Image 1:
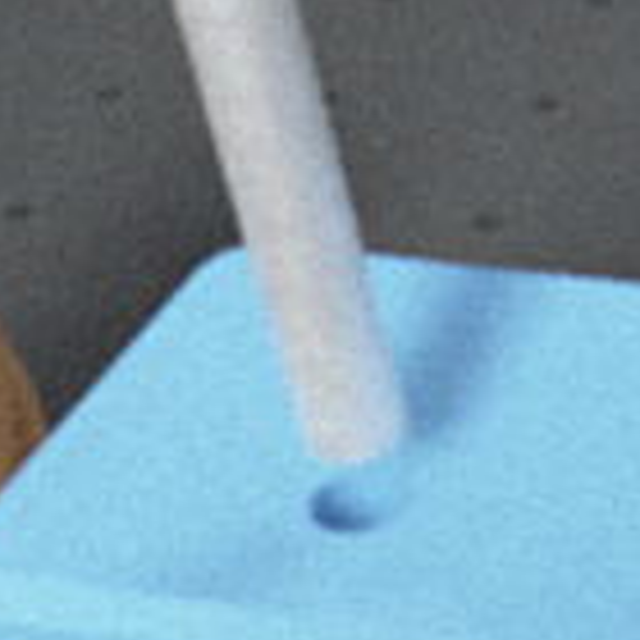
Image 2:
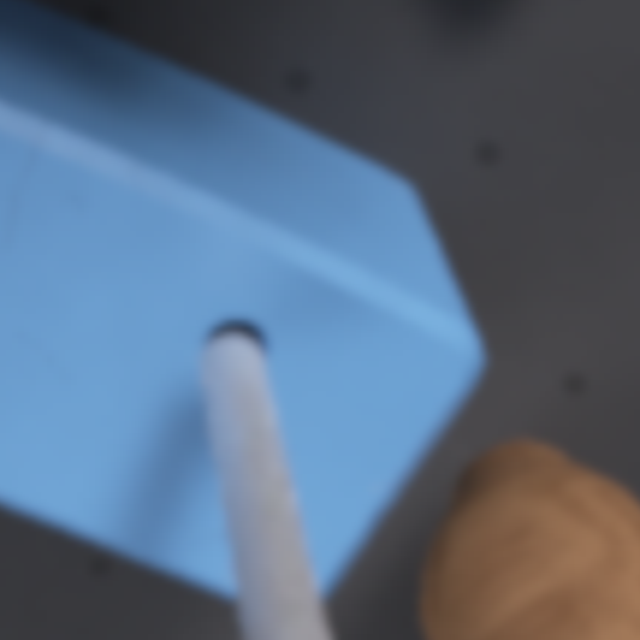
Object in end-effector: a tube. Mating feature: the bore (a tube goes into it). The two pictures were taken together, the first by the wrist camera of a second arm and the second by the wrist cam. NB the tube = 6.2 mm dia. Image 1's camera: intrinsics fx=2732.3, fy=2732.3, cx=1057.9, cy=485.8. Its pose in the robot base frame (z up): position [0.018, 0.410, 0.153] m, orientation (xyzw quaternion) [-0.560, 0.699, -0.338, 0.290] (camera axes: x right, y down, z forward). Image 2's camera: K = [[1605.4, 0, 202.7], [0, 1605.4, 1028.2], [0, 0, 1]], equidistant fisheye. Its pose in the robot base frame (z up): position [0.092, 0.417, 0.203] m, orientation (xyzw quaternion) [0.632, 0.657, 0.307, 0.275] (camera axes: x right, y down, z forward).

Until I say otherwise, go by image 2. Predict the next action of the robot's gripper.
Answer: Tilt the tube's back end 2.4° to the left, pivoting on its tip. Shift the tube 0.7 mm to the right and 1.1 mm further from the camera. Then guide it straight in.
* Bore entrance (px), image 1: (360, 501)
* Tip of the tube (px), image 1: (356, 432)
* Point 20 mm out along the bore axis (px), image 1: (298, 228)
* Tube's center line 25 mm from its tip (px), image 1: (254, 68)
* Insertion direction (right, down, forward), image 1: [0.03, 0.80, 0.60]
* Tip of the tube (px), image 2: (231, 362)
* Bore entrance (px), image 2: (236, 347)
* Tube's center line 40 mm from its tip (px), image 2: (274, 579)
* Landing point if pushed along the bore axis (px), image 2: (228, 338)
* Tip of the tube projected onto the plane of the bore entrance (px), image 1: (373, 508)
